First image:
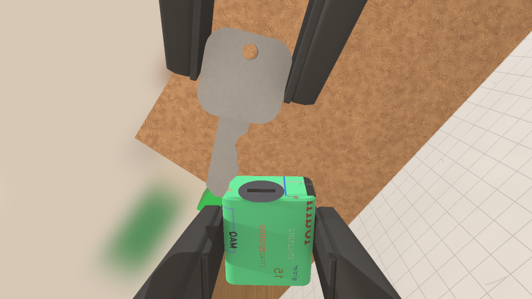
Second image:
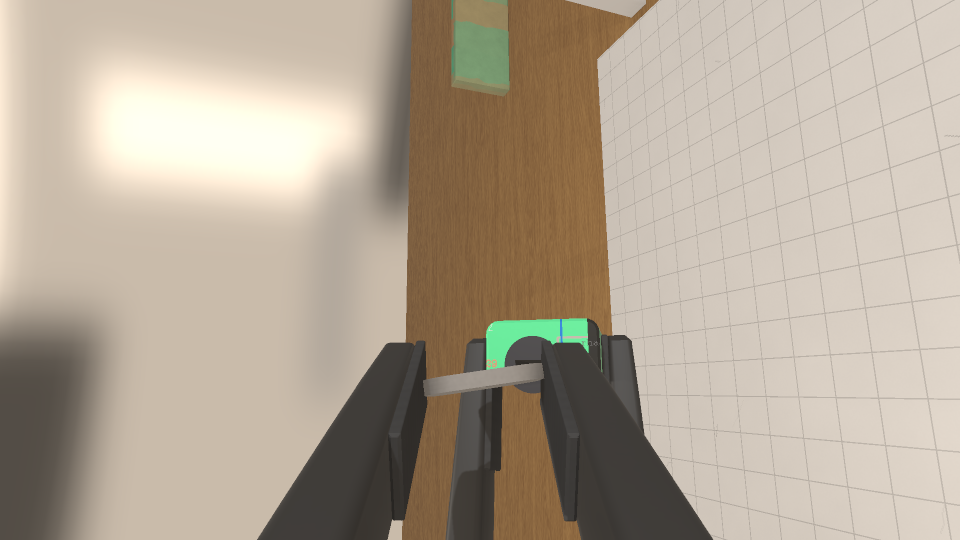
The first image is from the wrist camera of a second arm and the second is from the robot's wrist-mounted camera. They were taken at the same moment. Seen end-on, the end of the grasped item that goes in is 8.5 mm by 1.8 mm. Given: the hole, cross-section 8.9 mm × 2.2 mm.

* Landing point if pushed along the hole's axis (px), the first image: (218,198)
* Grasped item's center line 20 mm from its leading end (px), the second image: (483,383)

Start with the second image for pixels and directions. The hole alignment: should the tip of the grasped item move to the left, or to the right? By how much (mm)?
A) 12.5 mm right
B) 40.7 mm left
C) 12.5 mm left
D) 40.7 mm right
A

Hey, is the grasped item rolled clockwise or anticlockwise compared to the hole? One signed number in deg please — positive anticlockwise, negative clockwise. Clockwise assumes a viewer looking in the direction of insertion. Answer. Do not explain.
8

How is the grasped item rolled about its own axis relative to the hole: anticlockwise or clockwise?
Anticlockwise

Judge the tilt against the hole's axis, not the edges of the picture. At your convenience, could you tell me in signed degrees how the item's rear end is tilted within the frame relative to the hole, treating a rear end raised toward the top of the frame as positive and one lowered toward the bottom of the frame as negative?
+2°

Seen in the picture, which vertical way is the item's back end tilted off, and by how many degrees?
Up, 2°
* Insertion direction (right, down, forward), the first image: [0.00, 0.94, 0.35]

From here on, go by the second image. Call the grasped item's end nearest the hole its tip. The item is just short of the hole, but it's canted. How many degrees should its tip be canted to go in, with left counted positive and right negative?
-13°

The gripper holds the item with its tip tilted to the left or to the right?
The tip is tilted to the left.
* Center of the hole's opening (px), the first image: (261,190)

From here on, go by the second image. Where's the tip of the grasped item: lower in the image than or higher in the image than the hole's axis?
Lower

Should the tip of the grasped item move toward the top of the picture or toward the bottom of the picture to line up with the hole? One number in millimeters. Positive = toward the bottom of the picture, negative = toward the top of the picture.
-5.4
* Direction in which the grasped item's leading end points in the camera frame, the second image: [0.02, 0.23, 0.97]
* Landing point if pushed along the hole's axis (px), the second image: (484,385)
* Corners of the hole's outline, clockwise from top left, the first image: (247,188), (275,189), (275,192), (246,192)

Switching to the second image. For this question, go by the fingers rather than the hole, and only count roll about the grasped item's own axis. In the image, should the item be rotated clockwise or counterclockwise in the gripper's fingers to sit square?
clockwise

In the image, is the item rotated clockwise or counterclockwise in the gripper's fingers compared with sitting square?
counterclockwise
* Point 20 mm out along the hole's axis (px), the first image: (261,129)
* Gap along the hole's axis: 1.1 mm
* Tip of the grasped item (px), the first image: (218,195)
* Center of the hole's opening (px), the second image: (532,364)
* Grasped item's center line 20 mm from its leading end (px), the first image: (232,132)
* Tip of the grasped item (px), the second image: (483,385)
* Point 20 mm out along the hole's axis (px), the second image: (518,362)
